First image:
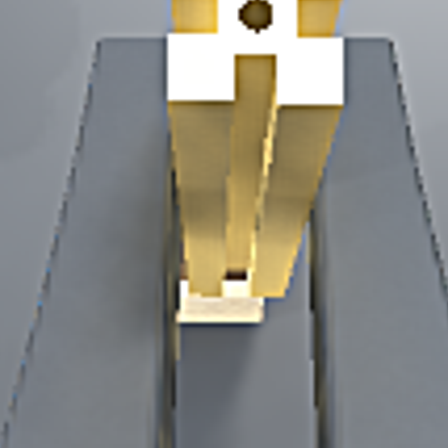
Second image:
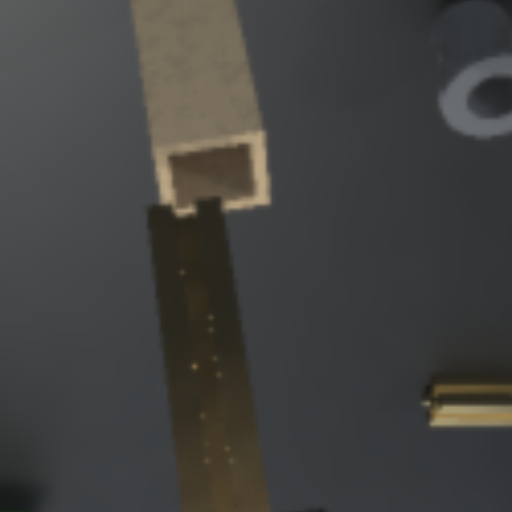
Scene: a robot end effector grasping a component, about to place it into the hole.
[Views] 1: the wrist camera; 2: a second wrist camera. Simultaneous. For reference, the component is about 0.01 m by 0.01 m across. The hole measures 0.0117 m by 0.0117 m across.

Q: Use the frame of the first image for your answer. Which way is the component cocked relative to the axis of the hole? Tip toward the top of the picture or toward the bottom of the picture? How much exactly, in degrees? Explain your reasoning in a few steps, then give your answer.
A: Tip at (236, 248)
50 mm back along its center line: (243, 166)
If it were straight, that would be at (234, 192)
The difference has a component of 26.6 px toward the top of the picture
At about 12.42 px/mm, that's 26.6 / 12.42 = 2.1 mm
Its rear end leans asin(2.1 / 50) = 2° that way, so its tip points toward the bottom of the picture
=> down, 2 degrees

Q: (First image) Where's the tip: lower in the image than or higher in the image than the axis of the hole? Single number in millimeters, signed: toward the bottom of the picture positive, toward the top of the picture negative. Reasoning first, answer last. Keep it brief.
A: Tip at (236, 248), hole at (196, 226)
Gap along the axis ≈ 10.8 mm
Pushed straight in, it lands at (237, 257)
Its miss has a component of 30.5 px toward the bottom of the picture
Scale that way ≈ 9.08 px/mm
Offset = 30.5 / 9.08 = 3.4 mm
=> 3.4

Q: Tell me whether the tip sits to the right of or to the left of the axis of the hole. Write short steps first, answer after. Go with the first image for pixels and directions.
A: Tip at (236, 248), hole at (196, 226)
Gap along the axis ≈ 10.8 mm
Pushed straight in, it lands at (237, 257)
Its miss has a component of 41.2 px to the right
Scale that way ≈ 8.78 px/mm
Offset = 41.2 / 8.78 = 4.7 mm
=> right

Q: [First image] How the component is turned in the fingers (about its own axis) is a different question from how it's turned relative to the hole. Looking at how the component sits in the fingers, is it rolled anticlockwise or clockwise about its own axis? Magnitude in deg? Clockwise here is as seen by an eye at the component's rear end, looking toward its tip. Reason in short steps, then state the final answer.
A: Across its tip, its midline runs from (190, 247) to (283, 249)
Square in the fingers, that would run from (190, 248) to (283, 248)
So it's rolled about 1° clockwise
=> clockwise, 1 degree

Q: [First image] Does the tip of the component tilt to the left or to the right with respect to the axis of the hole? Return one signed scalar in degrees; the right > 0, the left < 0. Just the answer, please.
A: -1
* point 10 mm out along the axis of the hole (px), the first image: (194, 217)
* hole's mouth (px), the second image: (213, 176)
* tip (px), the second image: (186, 224)
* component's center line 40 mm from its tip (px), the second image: (222, 489)
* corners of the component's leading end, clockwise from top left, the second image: (145, 206), (221, 196), (225, 241), (153, 250)
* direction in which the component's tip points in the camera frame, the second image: [-0.11, -0.89, 0.45]
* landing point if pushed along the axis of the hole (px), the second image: (177, 166)

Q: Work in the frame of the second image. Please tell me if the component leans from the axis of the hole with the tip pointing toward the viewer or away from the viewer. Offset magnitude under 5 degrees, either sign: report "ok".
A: ok
